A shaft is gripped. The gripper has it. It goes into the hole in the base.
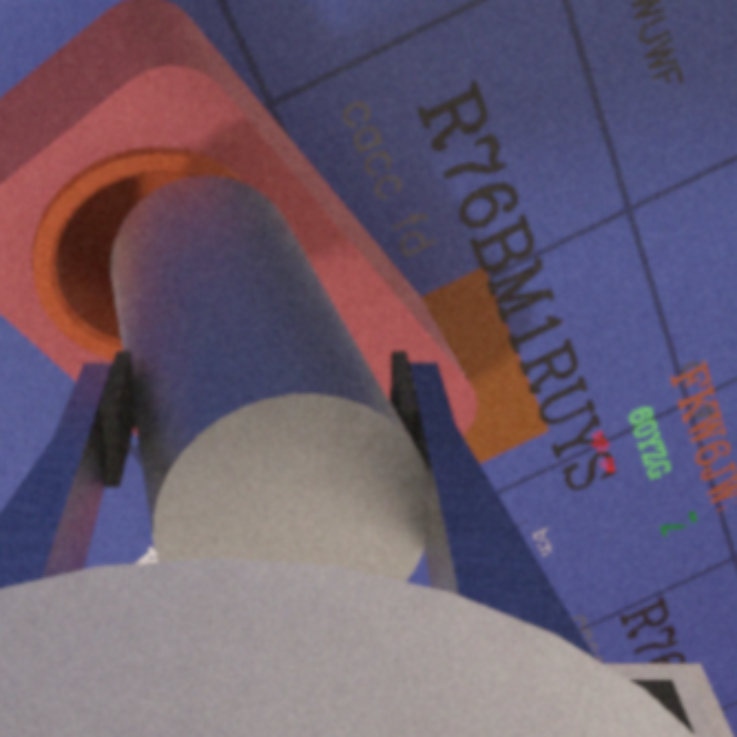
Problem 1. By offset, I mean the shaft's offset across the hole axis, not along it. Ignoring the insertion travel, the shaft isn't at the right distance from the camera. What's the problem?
It's too close to the camera.
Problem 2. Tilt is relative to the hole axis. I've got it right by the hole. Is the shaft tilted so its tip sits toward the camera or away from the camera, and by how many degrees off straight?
Tip away from the camera, 11°
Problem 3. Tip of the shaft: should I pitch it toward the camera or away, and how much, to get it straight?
Toward, 11°
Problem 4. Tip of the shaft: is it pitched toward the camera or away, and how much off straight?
Away, 11°
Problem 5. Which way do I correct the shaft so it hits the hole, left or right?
left
